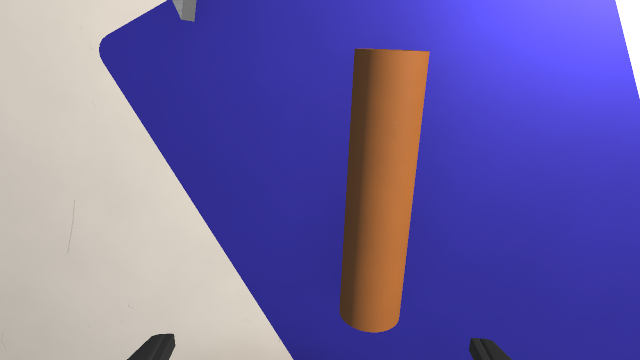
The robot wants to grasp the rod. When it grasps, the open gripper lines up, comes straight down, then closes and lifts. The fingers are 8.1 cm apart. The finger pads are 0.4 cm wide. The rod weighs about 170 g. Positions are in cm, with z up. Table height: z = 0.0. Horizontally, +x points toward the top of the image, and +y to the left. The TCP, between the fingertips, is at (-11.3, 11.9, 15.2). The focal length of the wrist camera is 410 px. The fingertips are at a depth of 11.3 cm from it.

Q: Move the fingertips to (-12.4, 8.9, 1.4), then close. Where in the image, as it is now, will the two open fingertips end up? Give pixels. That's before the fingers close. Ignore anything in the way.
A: (305, 197) and (439, 199)

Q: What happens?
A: It's held firmly, and lifts cleanly.
